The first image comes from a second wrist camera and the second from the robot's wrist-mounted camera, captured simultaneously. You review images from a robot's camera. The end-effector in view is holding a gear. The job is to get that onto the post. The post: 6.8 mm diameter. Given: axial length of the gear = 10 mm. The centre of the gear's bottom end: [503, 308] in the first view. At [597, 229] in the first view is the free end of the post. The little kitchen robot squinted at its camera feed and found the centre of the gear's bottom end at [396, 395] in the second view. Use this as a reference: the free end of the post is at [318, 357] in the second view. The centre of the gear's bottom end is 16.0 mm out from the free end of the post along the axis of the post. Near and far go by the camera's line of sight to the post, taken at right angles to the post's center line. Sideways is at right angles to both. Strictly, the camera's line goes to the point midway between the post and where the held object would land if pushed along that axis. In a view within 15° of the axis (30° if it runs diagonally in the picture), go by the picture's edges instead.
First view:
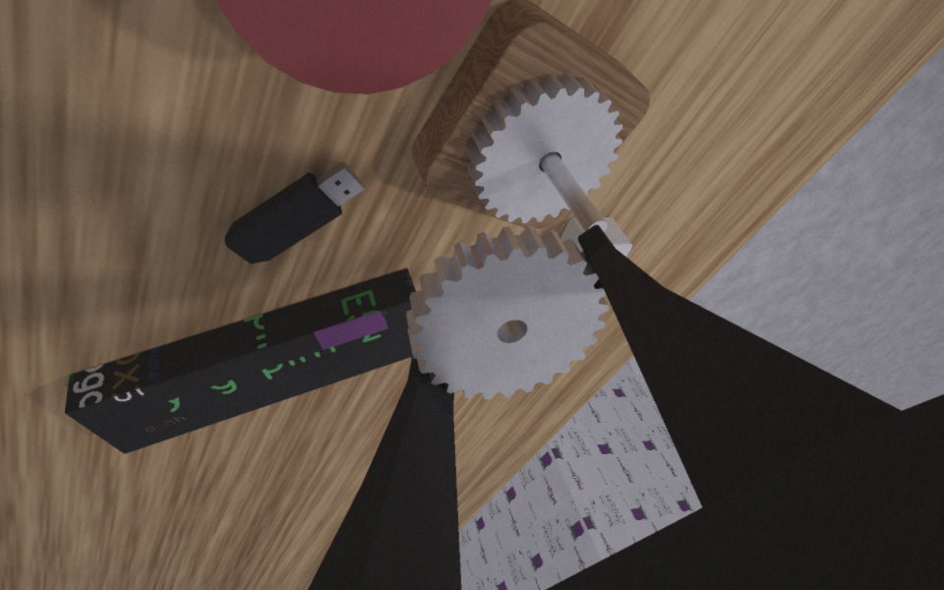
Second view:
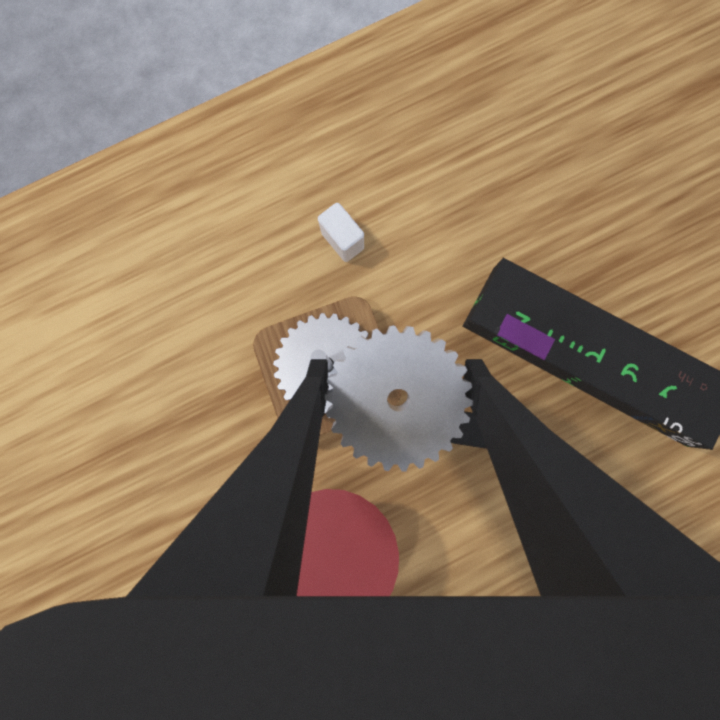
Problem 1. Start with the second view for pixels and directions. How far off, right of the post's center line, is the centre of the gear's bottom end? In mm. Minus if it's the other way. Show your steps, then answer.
Leading end at [396, 395], post at [318, 357]
Gap along the axis ≈ 16.0 mm
Pushed straight on, it lands at [394, 396]
Its miss has a component of 76.0 px right
Scale that way ≈ 2.32 px/mm
Offset = 76.0 / 2.32 = 32.8 mm
Answer: 32.8
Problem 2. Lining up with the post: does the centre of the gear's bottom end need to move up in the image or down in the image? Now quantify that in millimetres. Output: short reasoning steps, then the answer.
Leading end at [396, 395], post at [318, 357]
Gap along the axis ≈ 16.0 mm
Pushed straight on, it lands at [394, 396]
Its miss has a component of 39.1 px down in the image
Scale that way ≈ 2.32 px/mm
Offset = 39.1 / 2.32 = 16.9 mm
Answer: Up, 16.9 mm
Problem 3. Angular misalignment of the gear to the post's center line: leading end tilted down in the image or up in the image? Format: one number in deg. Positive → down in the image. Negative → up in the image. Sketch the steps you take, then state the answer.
Leading end at [396, 395]
10 mm back along its center line: [398, 400]
If it were straight, that would be at [398, 394]
The difference has a component of 5.5 px down in the image
At about 2.74 px/mm, that's 5.5 / 2.74 = 2.0 mm
Its back end leans asin(2.0 / 10) = 12° that way, so its leading end points up in the image
Answer: -12
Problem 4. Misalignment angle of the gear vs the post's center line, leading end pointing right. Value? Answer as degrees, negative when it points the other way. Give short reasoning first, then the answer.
Leading end at [396, 395]
10 mm back along its center line: [398, 400]
If it were straight, that would be at [398, 394]
The difference has a component of 0.2 px left
At about 2.73 px/mm, that's 0.2 / 2.73 = 0.1 mm
Its back end leans asin(0.1 / 10) = 1° that way, so its leading end points right
Answer: 1
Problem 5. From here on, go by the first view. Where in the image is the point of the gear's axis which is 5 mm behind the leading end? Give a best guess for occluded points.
[507, 320]
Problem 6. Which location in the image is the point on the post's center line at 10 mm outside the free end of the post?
[612, 251]
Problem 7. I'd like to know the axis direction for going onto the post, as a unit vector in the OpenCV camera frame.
[-0.32, -0.73, 0.61]
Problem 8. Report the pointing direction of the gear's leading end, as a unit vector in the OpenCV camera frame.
[-0.22, -0.63, 0.75]
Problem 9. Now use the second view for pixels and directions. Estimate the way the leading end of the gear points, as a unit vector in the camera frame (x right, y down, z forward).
[0.01, -0.10, 0.99]
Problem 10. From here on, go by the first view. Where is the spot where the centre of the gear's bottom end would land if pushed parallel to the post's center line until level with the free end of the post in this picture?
[483, 268]
